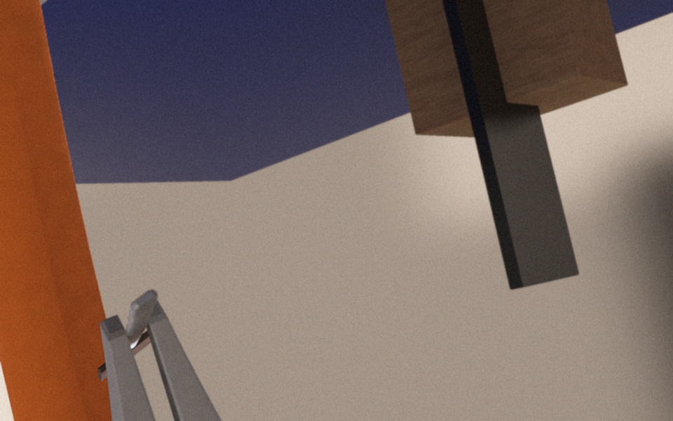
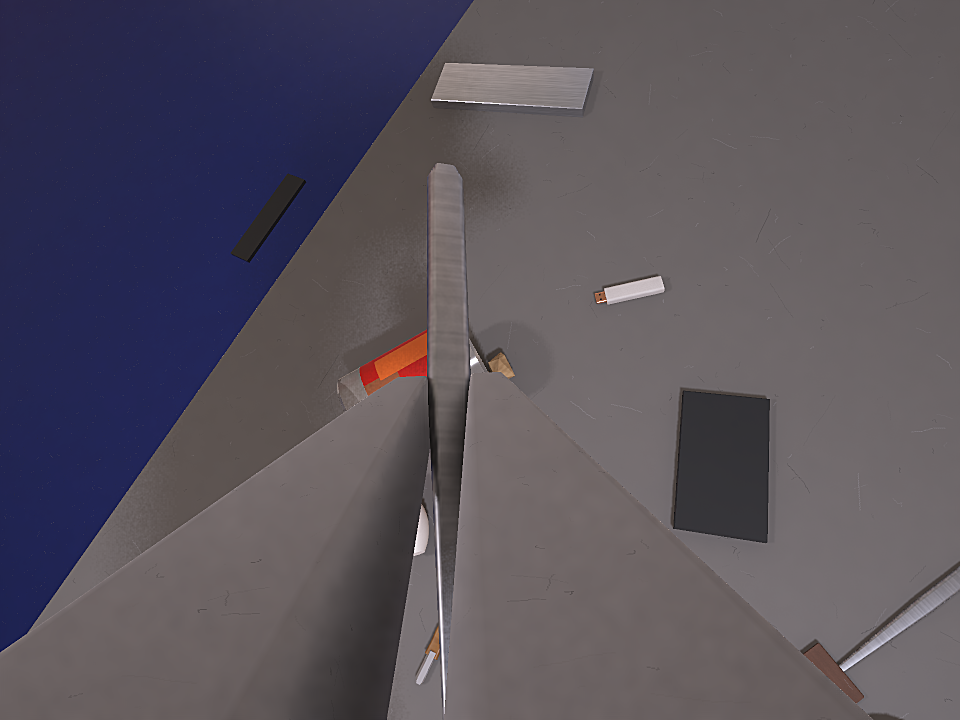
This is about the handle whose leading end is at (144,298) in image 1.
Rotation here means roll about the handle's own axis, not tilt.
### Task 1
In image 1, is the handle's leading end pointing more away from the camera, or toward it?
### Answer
toward
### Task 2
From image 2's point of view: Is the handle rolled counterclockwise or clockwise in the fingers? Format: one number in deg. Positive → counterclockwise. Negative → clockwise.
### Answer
-16
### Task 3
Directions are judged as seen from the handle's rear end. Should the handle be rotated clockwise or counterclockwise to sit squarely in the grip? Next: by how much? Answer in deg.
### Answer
16° counterclockwise
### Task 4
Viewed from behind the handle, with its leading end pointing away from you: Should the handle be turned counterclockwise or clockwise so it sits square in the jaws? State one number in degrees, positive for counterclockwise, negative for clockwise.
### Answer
16
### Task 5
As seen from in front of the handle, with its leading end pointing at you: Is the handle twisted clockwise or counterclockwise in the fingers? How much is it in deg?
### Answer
16° counterclockwise
